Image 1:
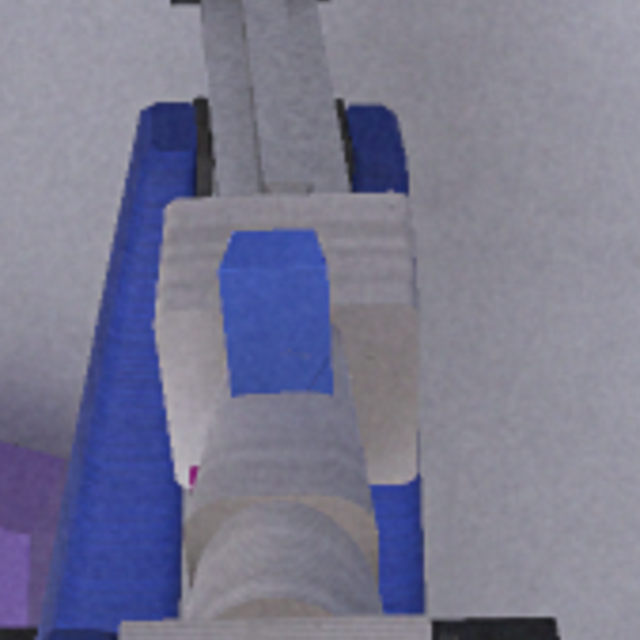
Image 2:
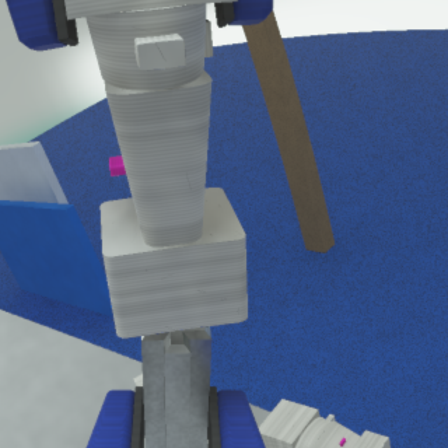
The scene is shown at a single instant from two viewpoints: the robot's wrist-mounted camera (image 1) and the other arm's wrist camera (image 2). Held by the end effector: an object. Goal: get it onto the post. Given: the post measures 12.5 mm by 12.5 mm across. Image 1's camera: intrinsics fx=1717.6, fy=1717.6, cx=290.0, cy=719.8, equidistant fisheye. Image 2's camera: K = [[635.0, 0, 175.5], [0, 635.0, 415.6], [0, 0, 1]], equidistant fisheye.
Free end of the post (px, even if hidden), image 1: (287, 242)
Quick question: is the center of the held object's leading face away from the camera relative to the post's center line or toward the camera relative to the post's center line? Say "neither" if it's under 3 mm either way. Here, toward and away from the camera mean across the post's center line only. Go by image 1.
neither
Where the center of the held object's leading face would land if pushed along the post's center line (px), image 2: (176, 327)
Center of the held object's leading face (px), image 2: (176, 296)
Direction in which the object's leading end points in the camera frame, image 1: [0.01, -0.82, 0.57]
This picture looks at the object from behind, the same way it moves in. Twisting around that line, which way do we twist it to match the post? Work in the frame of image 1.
Clockwise.
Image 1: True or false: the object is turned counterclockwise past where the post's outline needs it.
True
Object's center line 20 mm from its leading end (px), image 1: (290, 443)
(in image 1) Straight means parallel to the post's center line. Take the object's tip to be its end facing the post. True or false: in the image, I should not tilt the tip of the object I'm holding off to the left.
False
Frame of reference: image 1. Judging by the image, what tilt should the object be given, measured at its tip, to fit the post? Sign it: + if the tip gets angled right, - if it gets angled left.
-5°
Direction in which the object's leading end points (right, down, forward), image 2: [0.09, 0.73, 0.67]
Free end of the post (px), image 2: (176, 327)
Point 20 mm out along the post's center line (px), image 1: (305, 388)
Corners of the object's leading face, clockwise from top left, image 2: (112, 275), (225, 259), (250, 322), (117, 340)
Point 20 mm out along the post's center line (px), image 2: (176, 225)
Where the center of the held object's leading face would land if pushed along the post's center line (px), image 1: (287, 241)
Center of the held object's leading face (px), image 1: (293, 285)
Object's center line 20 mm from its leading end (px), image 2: (164, 189)
